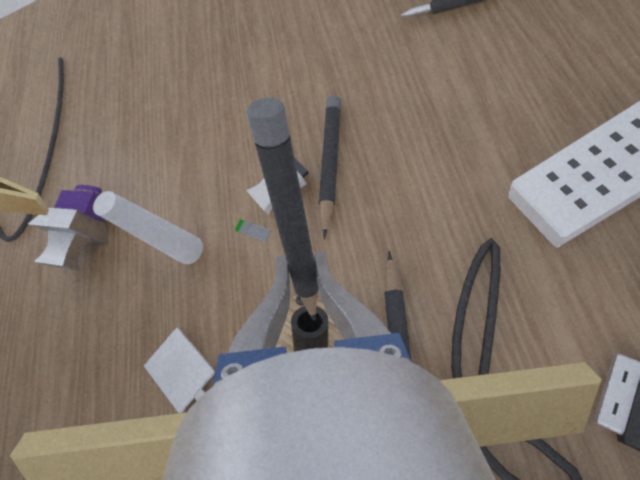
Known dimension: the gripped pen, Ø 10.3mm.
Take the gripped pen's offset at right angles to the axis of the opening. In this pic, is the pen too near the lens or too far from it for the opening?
Too near

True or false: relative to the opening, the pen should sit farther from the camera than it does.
True

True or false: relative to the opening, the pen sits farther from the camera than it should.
False

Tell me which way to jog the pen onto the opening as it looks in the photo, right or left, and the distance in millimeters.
Left, 2.1 millimeters

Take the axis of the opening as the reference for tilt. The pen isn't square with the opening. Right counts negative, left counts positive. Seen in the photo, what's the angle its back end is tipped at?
6°

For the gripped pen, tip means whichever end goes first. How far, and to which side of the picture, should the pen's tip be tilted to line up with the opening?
6° to the left
